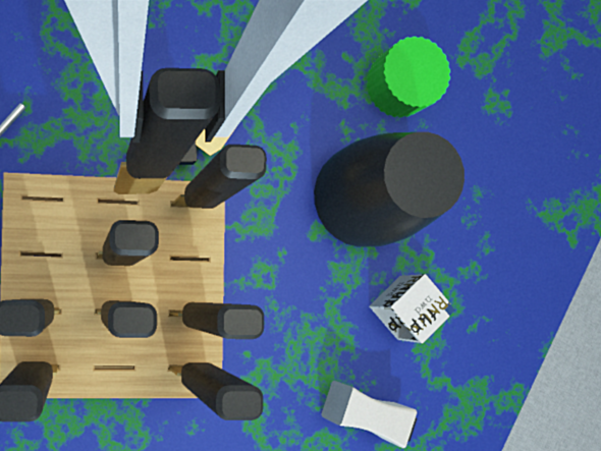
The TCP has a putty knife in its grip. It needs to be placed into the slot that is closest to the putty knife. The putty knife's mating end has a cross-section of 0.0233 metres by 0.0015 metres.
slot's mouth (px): (118, 201)
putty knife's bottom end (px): (133, 193)
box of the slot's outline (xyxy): [97, 198, 138, 204]
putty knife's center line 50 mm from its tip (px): (148, 164)
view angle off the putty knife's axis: 16°
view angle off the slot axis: 14°
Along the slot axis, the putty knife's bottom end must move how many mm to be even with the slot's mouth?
Unclear from nearly end-on: probably 2 to 28 mm. A look from the side would help.
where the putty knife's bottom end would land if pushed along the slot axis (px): (128, 202)
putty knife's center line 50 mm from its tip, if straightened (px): (148, 164)
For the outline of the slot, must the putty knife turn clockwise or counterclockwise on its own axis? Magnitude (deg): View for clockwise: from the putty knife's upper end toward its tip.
clockwise, 3°
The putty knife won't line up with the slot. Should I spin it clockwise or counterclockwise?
Spin it 3° clockwise.
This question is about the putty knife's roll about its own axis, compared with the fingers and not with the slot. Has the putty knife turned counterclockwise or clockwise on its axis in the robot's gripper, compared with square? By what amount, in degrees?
counterclockwise, 2°
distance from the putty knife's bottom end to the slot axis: 6 mm
